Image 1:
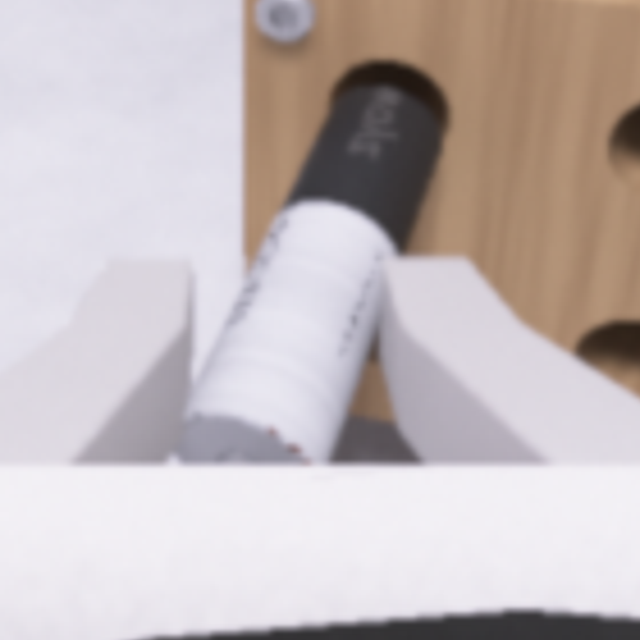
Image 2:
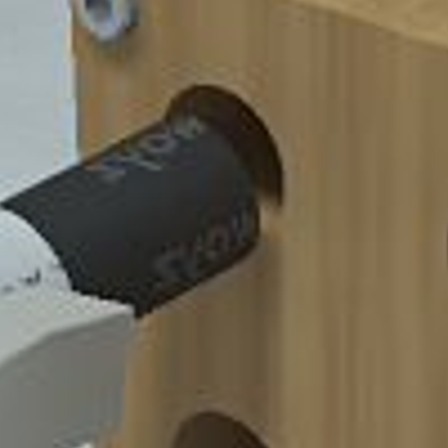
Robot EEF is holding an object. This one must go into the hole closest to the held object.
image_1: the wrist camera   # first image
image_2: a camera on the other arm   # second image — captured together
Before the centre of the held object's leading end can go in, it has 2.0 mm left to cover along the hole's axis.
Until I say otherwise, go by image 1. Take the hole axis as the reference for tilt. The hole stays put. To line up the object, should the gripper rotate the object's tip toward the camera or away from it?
Rotate the tip 7° away from the camera.
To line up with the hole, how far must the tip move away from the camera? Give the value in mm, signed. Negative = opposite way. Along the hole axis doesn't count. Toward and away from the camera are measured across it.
-1.6
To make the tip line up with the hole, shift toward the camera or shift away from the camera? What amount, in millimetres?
1.6 mm toward
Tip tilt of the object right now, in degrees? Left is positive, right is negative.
-4°
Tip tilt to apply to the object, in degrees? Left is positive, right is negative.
+4°
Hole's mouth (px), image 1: (388, 112)
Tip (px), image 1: (385, 133)
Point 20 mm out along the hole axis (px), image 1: (358, 211)
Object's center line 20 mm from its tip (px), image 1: (336, 246)
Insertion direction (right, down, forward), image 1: [0.25, -0.51, 0.82]
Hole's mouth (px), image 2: (222, 164)
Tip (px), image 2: (207, 188)
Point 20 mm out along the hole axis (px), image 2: (63, 240)
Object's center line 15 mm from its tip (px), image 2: (78, 256)
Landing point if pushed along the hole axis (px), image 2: (222, 180)
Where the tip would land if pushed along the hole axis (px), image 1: (387, 124)
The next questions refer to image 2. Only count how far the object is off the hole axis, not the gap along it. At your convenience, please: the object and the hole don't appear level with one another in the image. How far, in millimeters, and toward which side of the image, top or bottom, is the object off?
Toward the bottom, 1.3 mm
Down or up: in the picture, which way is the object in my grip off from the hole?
down
